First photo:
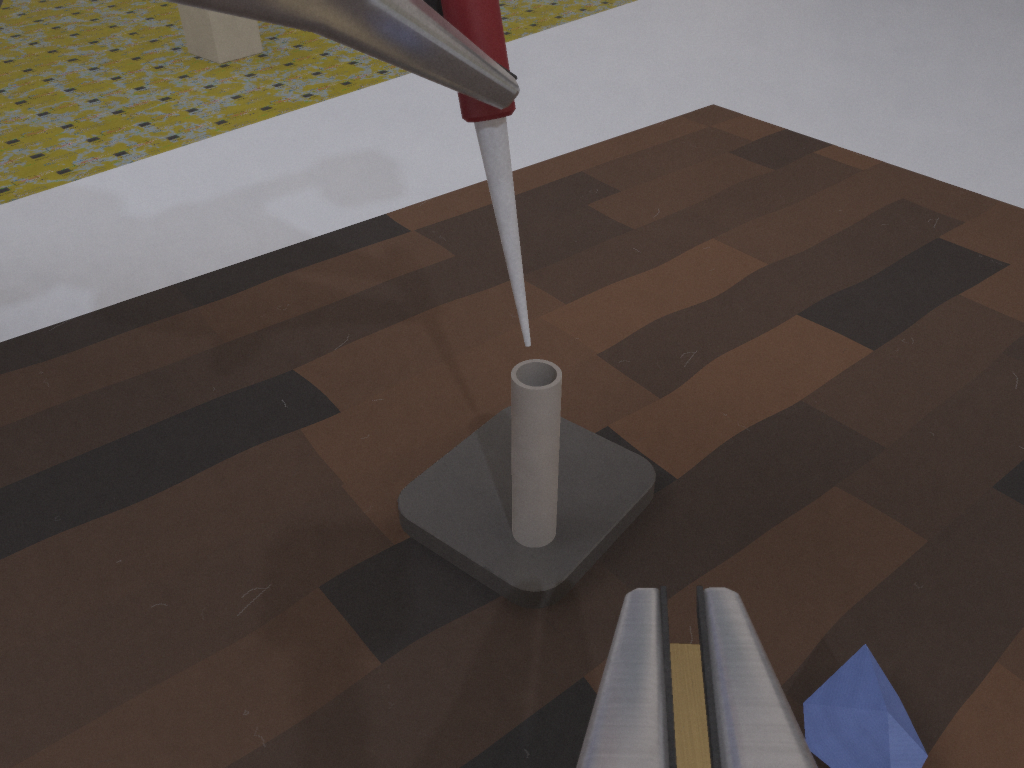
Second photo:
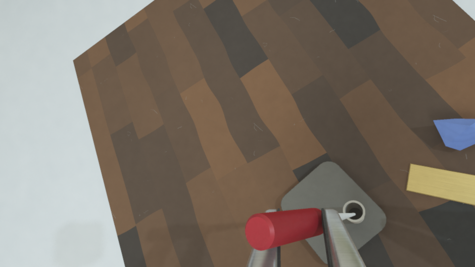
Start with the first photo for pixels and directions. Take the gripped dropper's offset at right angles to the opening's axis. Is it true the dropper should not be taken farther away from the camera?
No
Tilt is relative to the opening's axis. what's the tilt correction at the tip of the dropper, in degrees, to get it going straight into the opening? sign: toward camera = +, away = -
-15°
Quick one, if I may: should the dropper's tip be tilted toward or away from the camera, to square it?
Away
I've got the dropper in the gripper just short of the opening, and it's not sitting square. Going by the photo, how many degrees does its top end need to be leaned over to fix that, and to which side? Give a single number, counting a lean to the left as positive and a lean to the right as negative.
-10°
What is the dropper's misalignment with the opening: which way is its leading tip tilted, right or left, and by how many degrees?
Right, 10 degrees
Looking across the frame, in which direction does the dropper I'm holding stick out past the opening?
To the left.
